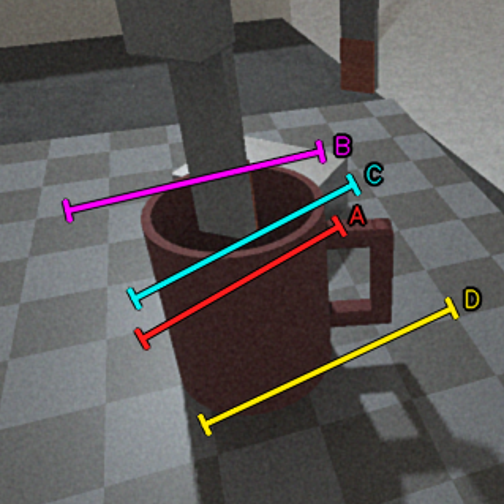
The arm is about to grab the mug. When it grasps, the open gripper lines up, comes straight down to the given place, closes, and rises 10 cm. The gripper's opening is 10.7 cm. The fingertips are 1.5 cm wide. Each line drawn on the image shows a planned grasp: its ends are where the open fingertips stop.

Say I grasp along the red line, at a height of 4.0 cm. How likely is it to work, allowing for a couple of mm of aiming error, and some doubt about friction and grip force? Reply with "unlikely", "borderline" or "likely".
likely
